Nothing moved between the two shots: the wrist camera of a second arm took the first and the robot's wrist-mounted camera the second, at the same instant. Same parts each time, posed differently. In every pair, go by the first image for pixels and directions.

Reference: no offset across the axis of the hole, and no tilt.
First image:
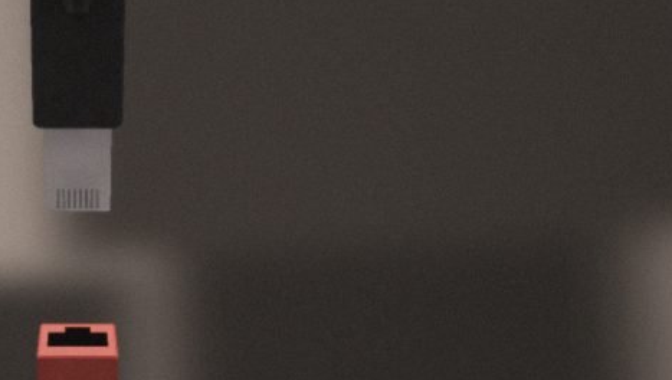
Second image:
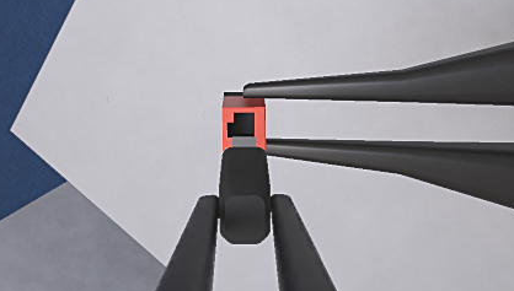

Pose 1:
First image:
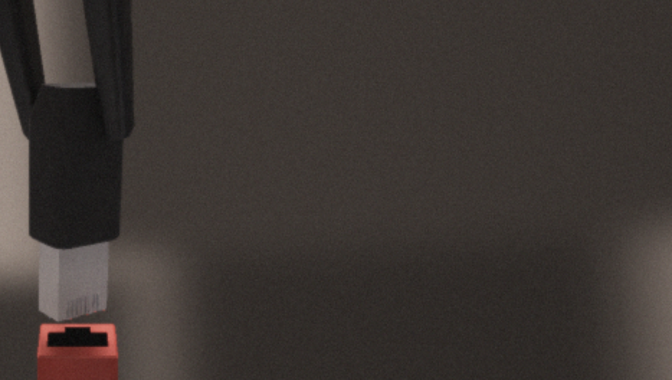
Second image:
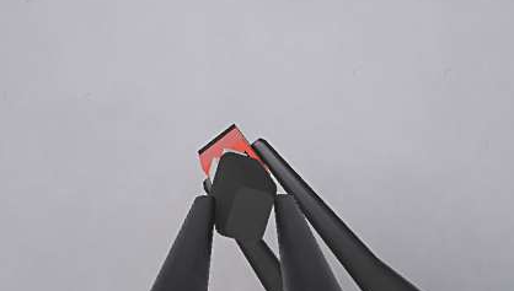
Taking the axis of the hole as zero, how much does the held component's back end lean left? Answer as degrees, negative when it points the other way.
-1
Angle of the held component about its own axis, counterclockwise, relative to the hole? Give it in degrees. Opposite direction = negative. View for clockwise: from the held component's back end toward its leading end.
36
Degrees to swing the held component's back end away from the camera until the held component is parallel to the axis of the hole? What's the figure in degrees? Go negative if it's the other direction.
-1
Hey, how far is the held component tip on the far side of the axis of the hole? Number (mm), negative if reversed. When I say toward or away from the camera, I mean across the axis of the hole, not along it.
3.1
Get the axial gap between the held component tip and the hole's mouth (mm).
4.7
